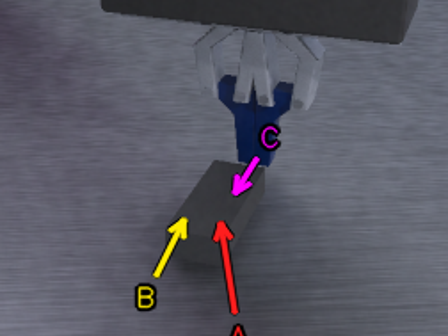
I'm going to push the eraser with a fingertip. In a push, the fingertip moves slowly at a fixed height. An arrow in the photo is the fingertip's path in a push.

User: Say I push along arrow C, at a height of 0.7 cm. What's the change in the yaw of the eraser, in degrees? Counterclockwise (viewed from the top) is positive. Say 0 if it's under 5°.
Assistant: 0
